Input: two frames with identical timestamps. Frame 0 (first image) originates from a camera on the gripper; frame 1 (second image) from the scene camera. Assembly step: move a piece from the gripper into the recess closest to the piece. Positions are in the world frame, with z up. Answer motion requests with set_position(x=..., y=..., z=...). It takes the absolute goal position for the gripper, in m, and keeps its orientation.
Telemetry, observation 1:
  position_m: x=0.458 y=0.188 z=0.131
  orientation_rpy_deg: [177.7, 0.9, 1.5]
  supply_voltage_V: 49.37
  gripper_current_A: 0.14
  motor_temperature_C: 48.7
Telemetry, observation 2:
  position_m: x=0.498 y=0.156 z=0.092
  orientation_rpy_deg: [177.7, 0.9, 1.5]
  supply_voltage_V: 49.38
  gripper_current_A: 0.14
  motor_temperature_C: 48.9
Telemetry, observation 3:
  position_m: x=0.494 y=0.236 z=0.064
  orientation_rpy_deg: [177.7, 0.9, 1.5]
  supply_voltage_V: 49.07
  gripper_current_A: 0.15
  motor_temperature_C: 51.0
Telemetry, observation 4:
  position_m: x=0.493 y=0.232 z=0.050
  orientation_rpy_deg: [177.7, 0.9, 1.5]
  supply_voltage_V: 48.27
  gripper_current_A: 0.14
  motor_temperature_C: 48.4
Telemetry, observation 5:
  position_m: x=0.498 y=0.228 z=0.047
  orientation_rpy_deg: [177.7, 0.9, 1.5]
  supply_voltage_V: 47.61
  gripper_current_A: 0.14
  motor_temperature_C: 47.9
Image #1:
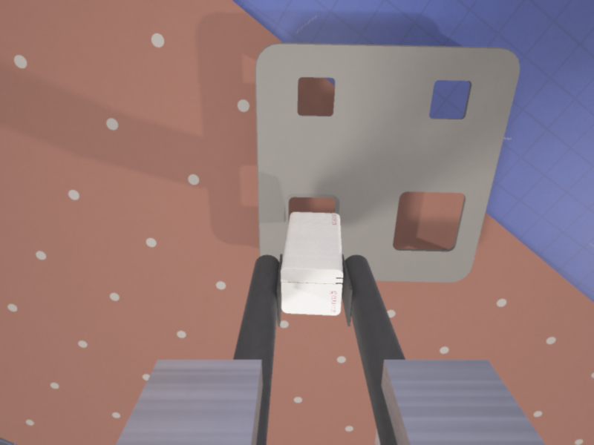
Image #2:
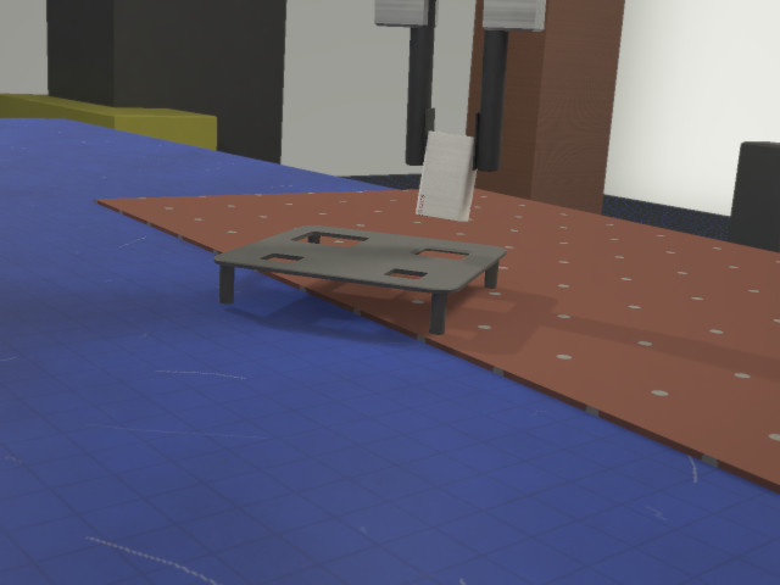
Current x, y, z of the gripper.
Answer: x=0.498 y=0.228 z=0.047

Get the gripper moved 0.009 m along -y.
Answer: set_position(x=0.498, y=0.219, z=0.047)

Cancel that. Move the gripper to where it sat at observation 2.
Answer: set_position(x=0.498, y=0.156, z=0.092)
